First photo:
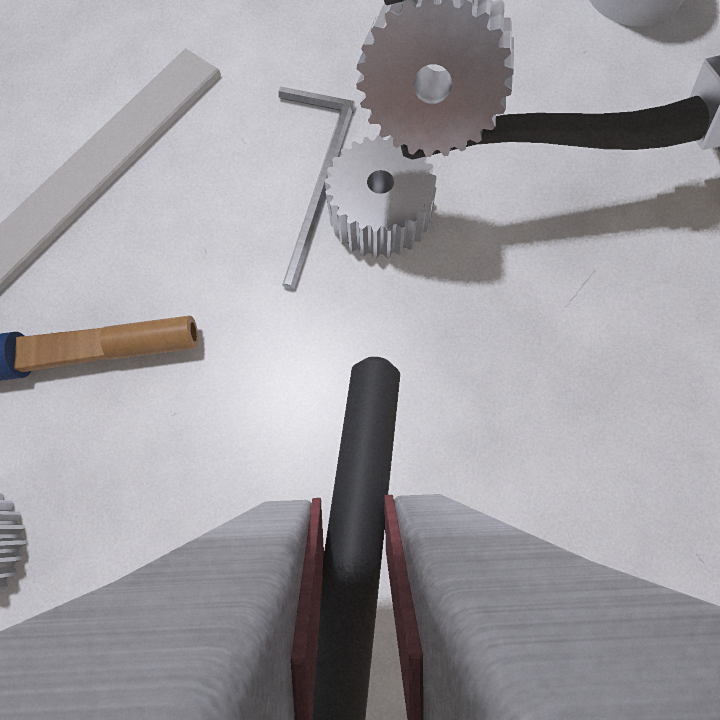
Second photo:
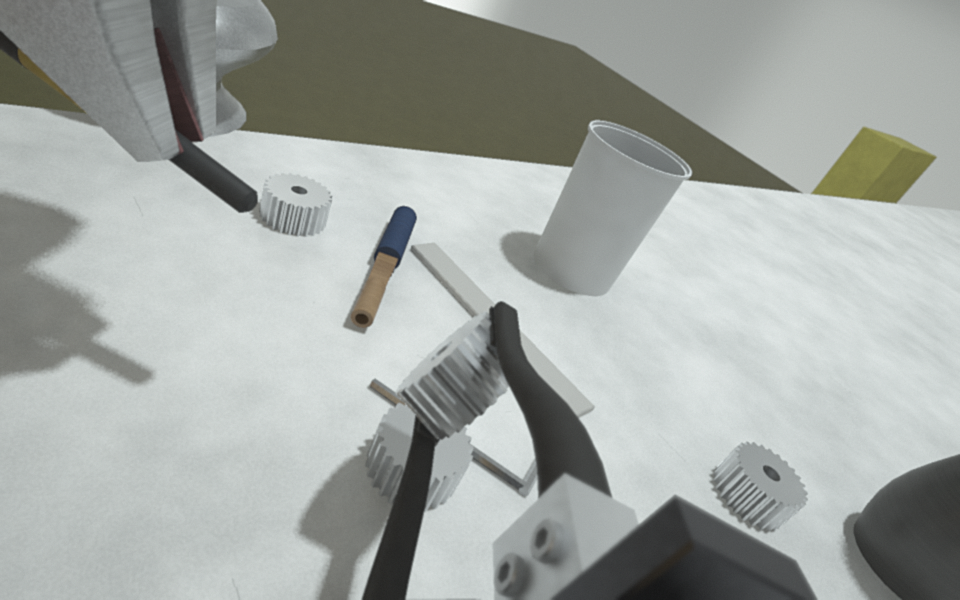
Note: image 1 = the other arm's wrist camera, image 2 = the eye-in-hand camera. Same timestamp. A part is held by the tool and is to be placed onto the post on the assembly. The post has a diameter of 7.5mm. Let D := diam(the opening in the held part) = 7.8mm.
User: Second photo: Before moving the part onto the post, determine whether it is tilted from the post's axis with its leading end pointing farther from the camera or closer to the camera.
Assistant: Closer

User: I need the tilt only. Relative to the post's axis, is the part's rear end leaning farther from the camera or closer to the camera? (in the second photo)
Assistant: Farther

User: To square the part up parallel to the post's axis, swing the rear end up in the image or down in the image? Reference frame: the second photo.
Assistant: Up

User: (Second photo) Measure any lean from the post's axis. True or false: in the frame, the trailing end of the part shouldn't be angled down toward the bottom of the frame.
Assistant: True

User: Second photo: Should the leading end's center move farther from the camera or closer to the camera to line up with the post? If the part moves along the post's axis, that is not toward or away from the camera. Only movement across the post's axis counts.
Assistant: Farther
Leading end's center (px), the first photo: [432, 84]
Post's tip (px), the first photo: [376, 363]
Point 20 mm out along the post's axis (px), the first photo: [389, 260]
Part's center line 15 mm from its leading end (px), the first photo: [439, 54]
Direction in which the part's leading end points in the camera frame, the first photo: [-0.19, 0.75, -0.63]
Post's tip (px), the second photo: [252, 205]
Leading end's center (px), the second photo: [441, 351]
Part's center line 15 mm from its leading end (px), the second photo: [478, 393]
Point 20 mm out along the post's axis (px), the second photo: [312, 250]
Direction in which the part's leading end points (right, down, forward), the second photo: [-0.66, -0.75, -0.09]
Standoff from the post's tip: 64 mm
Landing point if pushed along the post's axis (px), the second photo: [244, 203]
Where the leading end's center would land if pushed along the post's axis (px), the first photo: [405, 358]
